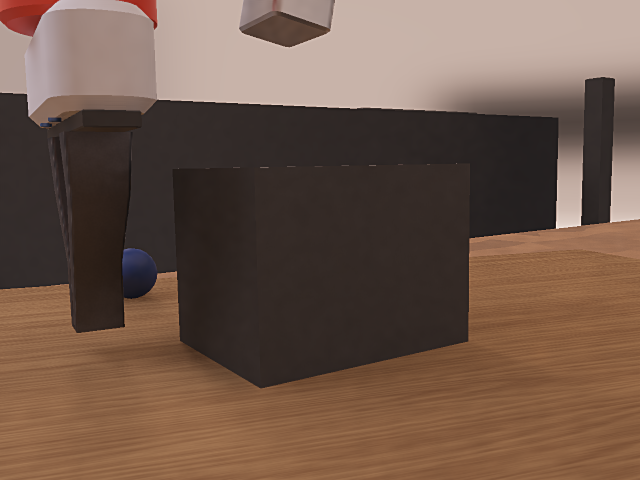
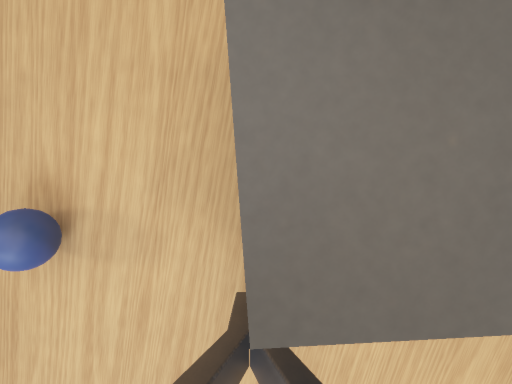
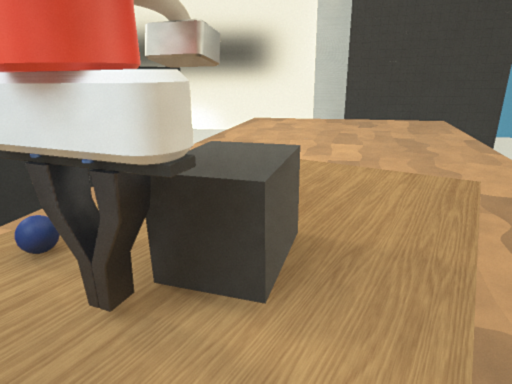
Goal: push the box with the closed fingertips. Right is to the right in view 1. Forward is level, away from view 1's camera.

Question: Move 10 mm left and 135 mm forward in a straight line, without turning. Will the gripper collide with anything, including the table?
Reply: Yes
